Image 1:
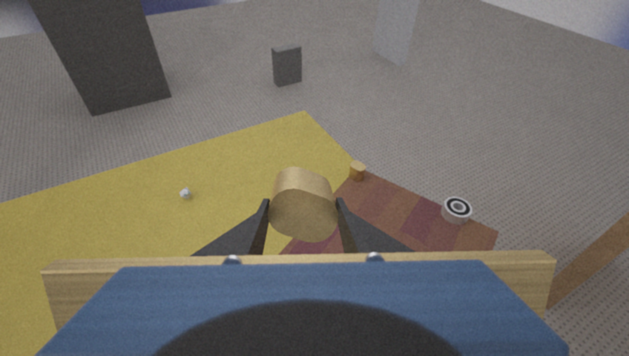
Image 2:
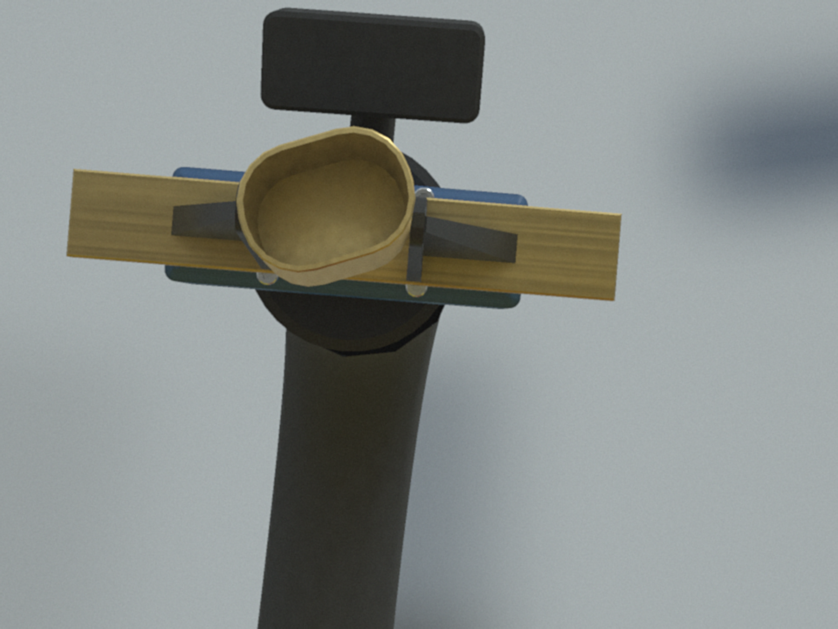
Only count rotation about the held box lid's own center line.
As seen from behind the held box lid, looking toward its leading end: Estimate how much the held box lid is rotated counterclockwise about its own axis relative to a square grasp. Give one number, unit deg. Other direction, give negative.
-21.1
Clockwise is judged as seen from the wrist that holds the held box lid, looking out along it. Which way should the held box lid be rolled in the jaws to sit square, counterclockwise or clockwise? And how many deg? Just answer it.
counterclockwise, 21.1 degrees
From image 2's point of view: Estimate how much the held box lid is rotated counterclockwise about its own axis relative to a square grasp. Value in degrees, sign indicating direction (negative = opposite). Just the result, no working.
21.1
